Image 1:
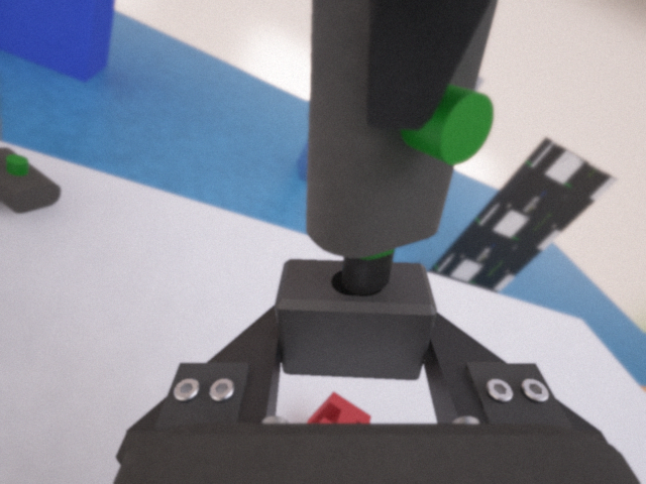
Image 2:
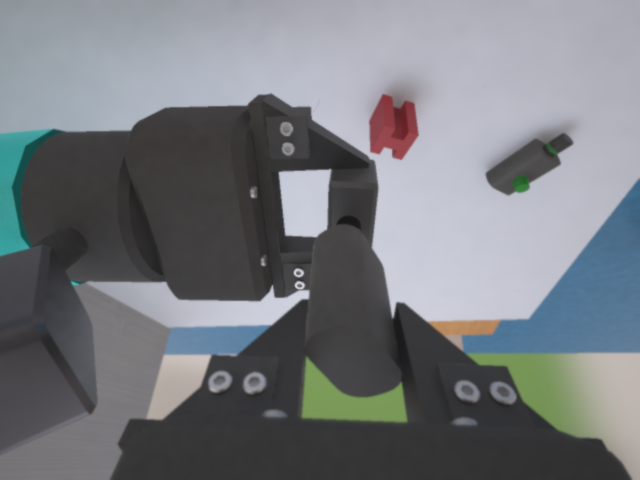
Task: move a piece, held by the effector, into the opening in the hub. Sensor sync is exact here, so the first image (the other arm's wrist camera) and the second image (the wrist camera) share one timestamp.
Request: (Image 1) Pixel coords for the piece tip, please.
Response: (365, 280)
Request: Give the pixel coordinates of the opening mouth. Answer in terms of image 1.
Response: (357, 282)
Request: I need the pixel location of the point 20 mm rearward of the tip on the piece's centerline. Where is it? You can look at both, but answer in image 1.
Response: (374, 214)
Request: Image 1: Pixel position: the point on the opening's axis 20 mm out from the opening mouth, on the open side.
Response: (361, 218)
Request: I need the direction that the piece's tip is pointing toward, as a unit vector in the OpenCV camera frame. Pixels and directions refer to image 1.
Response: [-0.05, 0.84, 0.55]
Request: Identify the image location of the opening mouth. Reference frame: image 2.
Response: (348, 230)
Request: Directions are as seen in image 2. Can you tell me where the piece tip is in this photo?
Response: (348, 235)
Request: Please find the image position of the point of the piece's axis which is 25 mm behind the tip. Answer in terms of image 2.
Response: (350, 273)
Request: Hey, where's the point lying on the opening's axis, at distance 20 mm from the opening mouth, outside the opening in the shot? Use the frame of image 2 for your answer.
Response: (347, 257)
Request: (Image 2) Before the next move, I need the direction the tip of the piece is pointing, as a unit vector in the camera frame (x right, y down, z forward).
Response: [0.04, -0.57, 0.82]
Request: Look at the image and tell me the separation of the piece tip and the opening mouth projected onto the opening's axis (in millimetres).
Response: 1 mm
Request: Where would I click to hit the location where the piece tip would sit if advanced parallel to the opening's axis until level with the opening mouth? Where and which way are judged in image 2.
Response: (348, 234)
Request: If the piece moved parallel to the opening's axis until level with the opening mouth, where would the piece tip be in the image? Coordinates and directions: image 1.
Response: (365, 282)
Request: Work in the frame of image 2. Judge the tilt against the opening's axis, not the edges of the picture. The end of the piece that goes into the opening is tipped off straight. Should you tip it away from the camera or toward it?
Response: away
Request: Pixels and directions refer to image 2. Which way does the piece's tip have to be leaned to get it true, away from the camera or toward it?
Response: Away
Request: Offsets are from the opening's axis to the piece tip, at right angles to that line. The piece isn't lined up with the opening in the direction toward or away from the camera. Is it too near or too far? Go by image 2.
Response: Too far
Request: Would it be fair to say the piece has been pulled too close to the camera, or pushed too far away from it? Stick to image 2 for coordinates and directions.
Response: pushed
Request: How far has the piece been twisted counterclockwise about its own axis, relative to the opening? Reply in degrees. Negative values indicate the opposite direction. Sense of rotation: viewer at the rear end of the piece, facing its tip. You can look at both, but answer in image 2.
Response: +32
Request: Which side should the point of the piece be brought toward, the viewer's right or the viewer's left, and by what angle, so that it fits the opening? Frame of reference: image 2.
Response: The viewer's right, 3°
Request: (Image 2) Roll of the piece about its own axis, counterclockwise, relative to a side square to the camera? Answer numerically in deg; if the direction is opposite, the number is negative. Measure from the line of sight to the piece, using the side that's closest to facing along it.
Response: +26
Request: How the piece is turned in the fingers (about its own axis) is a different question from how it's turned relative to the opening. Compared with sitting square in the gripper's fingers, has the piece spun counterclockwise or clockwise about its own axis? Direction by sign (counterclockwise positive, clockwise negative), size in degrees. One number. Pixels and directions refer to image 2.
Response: +32
